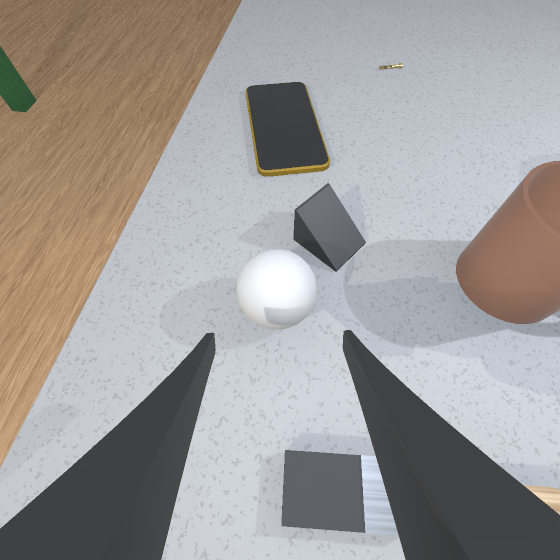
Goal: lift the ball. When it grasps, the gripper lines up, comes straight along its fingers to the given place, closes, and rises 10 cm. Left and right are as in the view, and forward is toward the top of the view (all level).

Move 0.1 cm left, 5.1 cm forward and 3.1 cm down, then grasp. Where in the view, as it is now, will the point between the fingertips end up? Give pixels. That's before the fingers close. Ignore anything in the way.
(277, 284)

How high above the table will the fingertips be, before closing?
3.7 cm

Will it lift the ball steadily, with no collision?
Yes
